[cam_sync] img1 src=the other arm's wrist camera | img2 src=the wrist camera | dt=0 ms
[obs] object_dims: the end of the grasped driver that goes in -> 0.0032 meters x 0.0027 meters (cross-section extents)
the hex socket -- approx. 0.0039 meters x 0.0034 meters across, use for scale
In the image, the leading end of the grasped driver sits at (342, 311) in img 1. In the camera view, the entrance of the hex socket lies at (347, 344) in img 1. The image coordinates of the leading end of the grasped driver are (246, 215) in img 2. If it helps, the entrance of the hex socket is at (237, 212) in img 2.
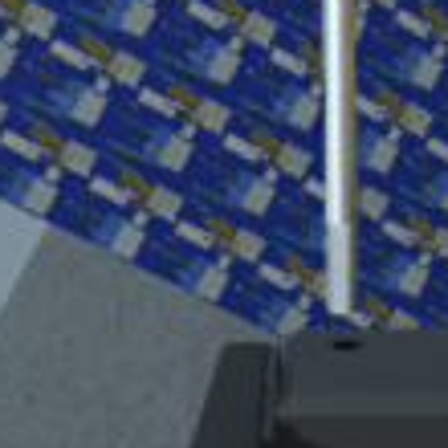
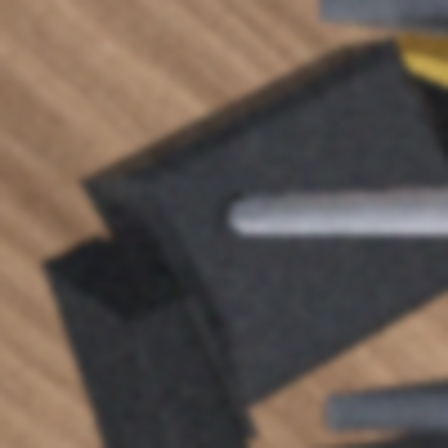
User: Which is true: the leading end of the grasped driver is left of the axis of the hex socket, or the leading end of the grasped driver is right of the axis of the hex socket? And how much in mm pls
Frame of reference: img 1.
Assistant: 0 mm

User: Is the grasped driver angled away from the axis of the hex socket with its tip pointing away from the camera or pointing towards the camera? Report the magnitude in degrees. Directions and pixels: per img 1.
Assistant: 0°

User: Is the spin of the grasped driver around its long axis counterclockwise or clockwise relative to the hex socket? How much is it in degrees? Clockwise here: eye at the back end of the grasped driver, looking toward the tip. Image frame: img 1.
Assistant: Unclear from this view: probably between 28° clockwise and 2° counterclockwise. A closer look or another angle would help.
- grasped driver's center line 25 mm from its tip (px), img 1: (340, 80)
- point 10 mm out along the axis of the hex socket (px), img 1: (346, 254)
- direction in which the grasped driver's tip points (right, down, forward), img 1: [0.01, 0.98, 0.20]
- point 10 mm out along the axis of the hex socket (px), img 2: (273, 211)
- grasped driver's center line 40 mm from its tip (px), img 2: (416, 211)
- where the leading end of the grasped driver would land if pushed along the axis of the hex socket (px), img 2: (232, 216)
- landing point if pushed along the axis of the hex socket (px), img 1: (342, 344)
